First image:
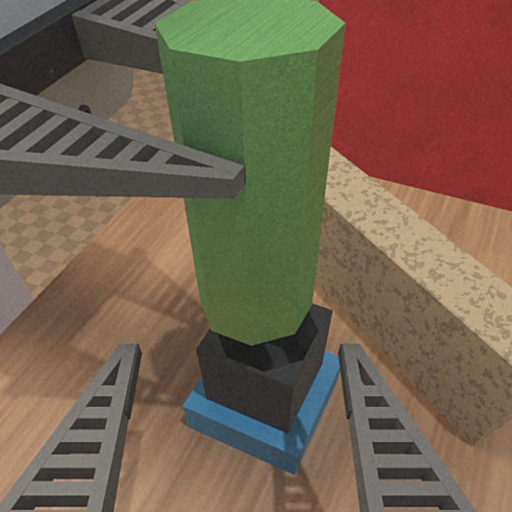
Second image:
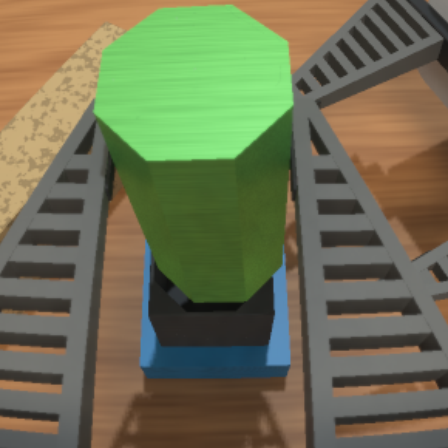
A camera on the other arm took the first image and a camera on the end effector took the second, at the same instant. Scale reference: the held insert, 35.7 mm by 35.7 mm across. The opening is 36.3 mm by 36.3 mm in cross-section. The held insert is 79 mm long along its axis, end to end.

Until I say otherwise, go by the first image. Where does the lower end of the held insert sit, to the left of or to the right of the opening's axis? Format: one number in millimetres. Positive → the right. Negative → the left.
-3.8
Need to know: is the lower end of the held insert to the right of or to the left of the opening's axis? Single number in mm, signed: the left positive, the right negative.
3.8
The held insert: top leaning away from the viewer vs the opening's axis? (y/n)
yes
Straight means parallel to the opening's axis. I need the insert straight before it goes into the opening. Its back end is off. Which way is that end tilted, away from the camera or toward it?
Away from the camera.
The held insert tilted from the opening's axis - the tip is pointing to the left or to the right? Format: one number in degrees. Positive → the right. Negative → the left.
0
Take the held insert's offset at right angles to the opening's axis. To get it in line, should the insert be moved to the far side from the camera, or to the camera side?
To the far side from the camera, 1.7 mm.
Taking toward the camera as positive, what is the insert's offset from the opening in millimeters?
1.7 mm
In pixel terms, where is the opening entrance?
[266, 328]
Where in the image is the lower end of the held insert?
[255, 302]
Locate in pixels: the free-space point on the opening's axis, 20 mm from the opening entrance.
[266, 290]
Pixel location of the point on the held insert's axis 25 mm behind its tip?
[254, 242]
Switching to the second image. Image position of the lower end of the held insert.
[220, 244]
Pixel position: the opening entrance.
[211, 257]
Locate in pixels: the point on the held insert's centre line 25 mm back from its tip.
[213, 206]
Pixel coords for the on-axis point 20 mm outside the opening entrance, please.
[208, 230]
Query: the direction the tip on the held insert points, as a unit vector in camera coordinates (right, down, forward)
[0.06, 0.54, 0.84]
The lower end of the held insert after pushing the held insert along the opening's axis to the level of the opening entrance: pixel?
[221, 265]
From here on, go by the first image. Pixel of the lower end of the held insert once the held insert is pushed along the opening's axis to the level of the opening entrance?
[256, 331]
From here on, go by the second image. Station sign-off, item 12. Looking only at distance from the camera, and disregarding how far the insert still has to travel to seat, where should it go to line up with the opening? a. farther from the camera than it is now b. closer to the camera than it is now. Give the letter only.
a
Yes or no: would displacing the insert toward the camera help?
No
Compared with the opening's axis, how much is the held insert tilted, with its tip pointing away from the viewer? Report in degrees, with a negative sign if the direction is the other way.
1
